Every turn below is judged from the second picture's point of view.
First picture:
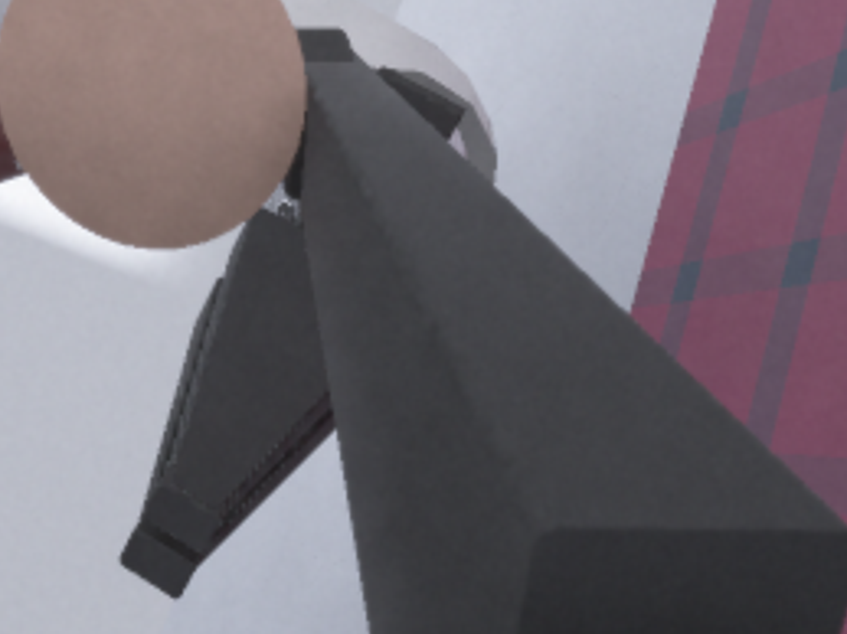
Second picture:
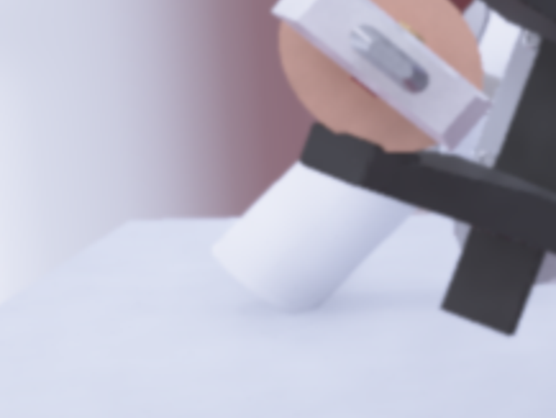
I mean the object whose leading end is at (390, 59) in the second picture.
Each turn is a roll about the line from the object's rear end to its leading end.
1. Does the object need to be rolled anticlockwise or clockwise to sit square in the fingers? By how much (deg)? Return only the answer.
Anticlockwise, 19.2 degrees
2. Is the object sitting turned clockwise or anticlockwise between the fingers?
Clockwise
